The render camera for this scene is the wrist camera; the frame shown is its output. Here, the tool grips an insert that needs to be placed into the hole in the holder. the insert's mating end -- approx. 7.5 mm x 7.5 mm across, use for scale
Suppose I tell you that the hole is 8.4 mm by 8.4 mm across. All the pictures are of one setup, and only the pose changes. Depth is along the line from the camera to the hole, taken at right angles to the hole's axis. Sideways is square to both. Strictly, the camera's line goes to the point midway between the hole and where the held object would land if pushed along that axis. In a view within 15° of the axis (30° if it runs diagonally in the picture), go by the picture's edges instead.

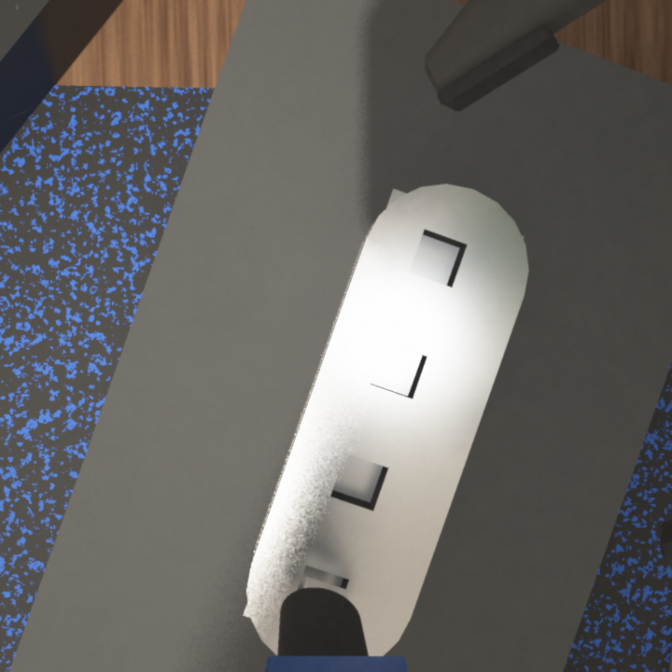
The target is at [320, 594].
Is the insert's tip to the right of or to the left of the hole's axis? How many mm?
Left, 0.2 mm
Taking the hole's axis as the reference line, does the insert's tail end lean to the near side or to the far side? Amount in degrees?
0 deg
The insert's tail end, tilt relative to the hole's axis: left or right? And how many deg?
0 deg

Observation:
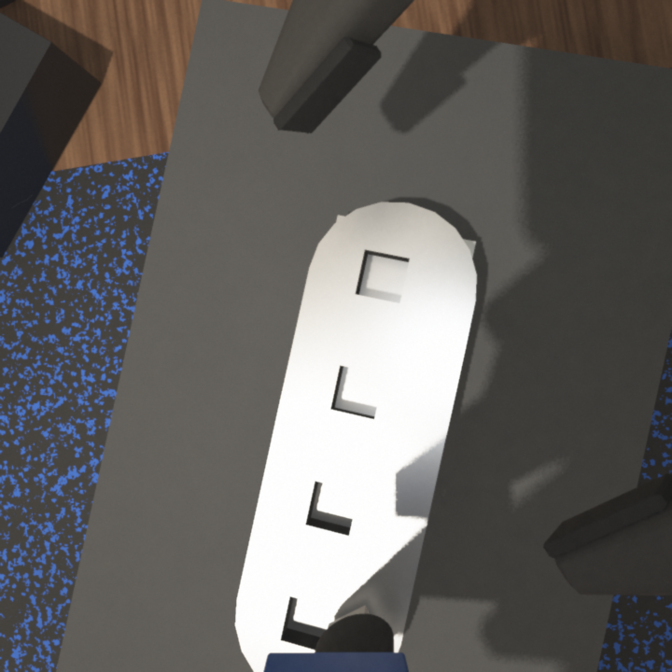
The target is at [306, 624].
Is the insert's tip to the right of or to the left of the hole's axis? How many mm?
Right, 8.8 mm
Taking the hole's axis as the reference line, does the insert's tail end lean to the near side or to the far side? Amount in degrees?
Near side, 4 deg
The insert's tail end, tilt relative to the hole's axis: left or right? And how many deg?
Right, 2 deg
